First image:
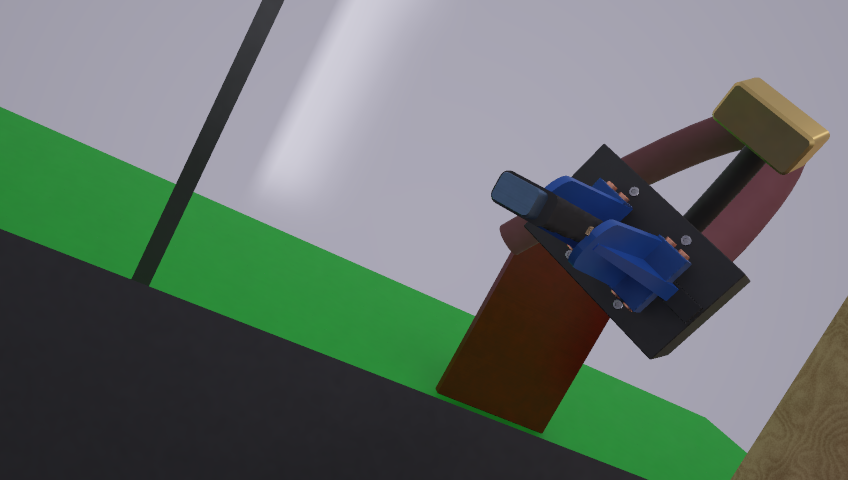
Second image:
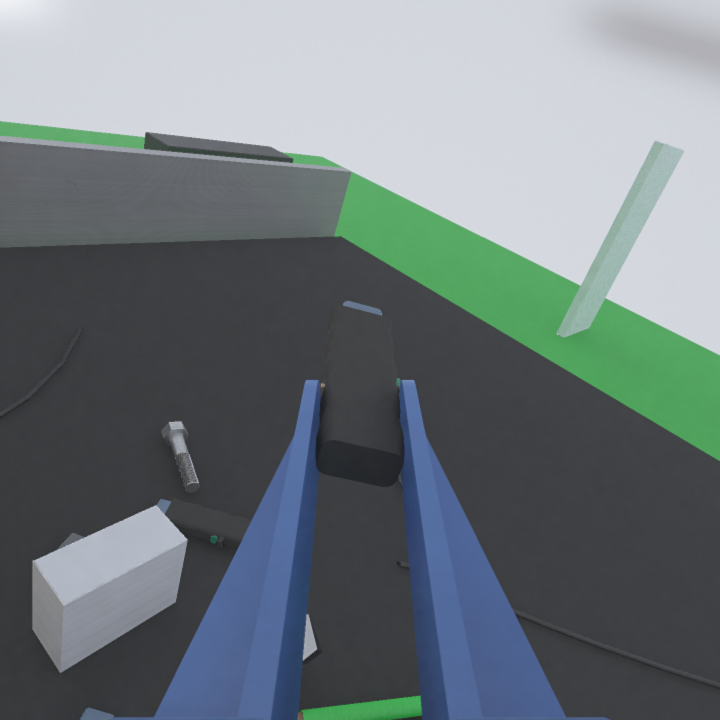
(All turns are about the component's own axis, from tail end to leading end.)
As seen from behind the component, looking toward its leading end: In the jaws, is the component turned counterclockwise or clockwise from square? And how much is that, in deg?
16.1° clockwise
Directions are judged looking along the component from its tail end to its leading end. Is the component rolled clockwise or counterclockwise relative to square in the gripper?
clockwise
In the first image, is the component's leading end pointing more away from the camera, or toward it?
toward
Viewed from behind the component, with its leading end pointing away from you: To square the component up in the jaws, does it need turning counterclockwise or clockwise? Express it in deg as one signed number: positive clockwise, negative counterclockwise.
-16.1
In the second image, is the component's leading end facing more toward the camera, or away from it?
away
